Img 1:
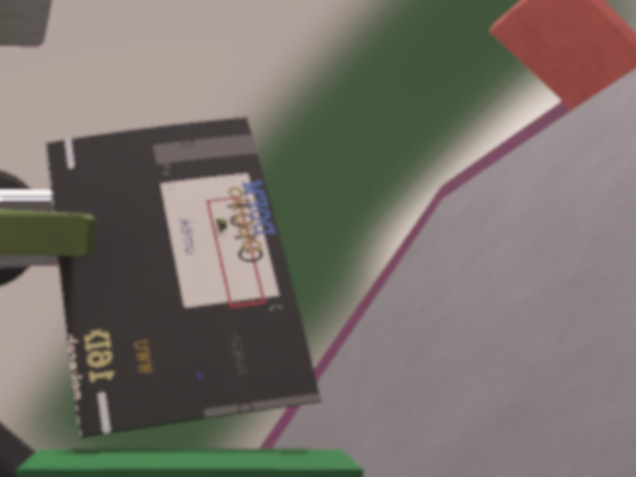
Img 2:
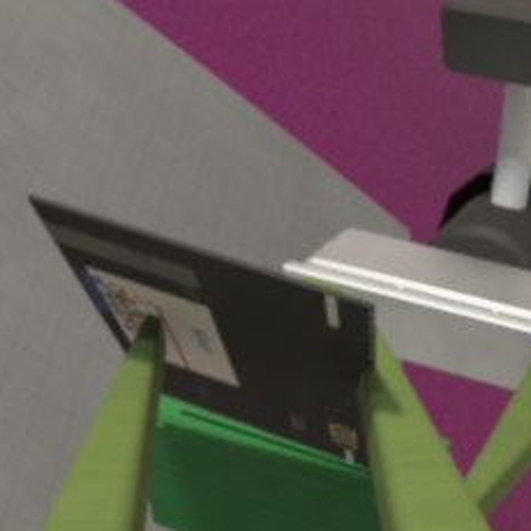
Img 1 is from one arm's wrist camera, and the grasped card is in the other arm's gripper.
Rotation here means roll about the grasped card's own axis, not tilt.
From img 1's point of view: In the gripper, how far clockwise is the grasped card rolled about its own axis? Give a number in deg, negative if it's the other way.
-24
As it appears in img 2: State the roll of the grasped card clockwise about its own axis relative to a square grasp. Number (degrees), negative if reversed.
+24
